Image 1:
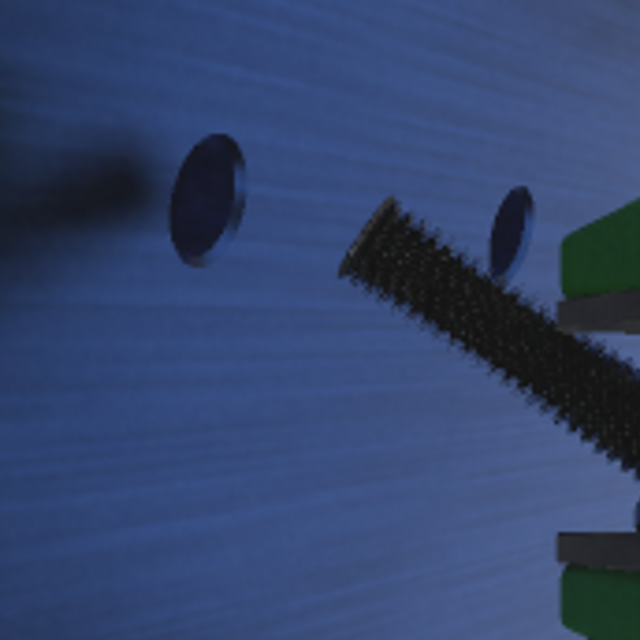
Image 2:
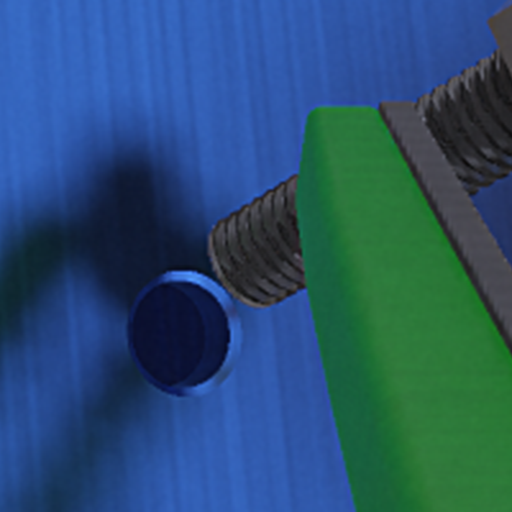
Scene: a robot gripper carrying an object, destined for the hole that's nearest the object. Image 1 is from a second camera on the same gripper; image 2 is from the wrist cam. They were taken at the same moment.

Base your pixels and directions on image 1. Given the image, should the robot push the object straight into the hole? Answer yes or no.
No. Tilt the object's rear end 21° toward the top of the picture and 23° to the near side, pivoting on its leading end. Move the object 5.2 mm to the near side. Then push it straight in.
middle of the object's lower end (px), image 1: (363, 234)
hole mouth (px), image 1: (209, 201)
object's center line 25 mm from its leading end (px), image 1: (627, 415)
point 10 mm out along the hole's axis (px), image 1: (316, 225)
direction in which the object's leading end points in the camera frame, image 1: [-0.82, -0.57, 0.05]
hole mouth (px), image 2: (184, 333)
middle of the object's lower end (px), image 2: (241, 265)
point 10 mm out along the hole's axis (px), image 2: (238, 331)
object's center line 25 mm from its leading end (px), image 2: (497, 115)
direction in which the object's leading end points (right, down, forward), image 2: [-0.57, 0.50, 0.66]
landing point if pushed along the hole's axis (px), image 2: (181, 273)
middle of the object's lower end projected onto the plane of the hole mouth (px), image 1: (243, 207)
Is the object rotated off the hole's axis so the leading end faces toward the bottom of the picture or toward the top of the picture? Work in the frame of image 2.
down
